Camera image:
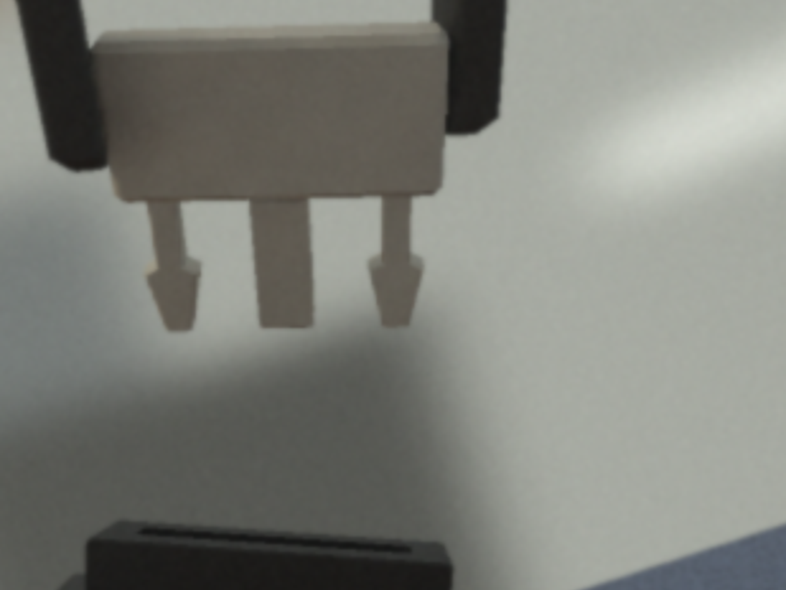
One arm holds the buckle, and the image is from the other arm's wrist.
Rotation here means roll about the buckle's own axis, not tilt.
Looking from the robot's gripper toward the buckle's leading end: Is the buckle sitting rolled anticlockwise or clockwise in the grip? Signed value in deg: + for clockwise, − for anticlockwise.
12
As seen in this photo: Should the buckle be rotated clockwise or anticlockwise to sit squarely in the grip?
Anticlockwise
